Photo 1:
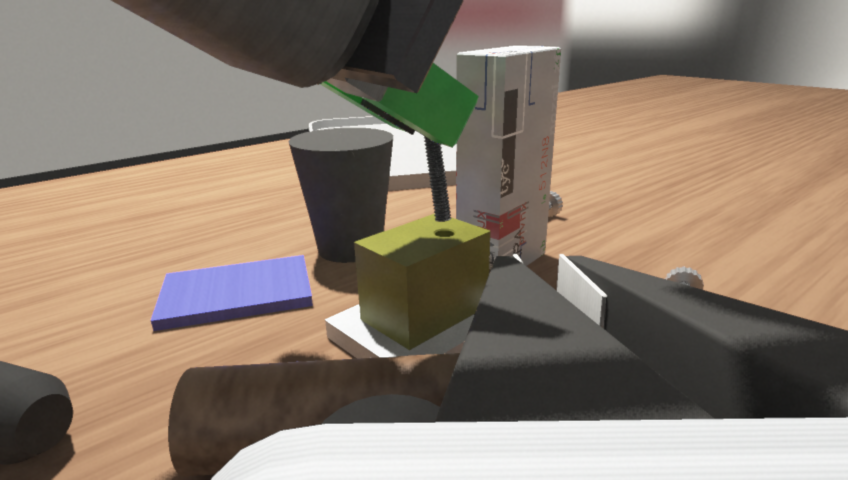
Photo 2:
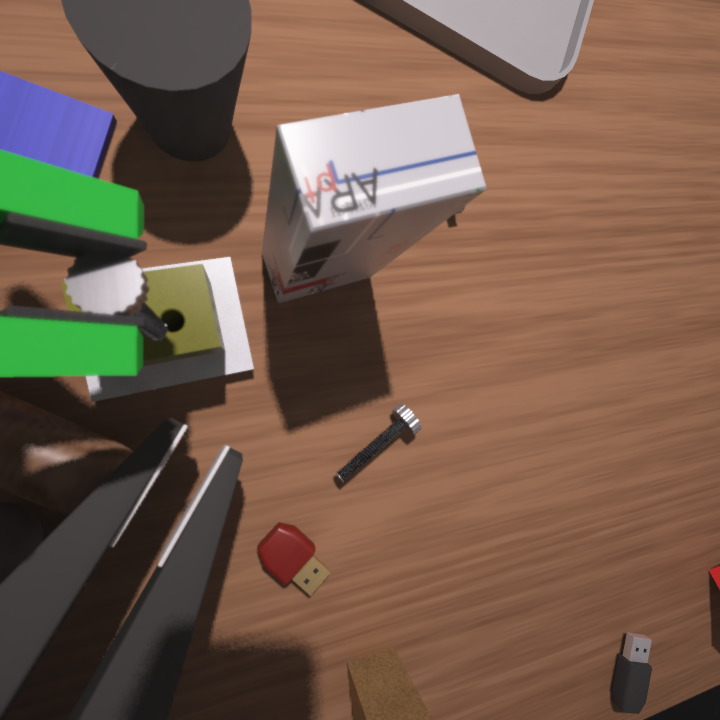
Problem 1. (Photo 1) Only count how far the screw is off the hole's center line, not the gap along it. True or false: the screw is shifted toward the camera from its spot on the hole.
True
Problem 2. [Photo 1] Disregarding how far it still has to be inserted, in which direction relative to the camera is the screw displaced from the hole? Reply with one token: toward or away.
toward
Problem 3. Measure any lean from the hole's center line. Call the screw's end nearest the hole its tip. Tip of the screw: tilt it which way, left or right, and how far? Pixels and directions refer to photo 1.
7° to the left
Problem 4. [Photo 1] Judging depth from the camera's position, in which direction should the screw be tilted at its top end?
Toward the camera's position
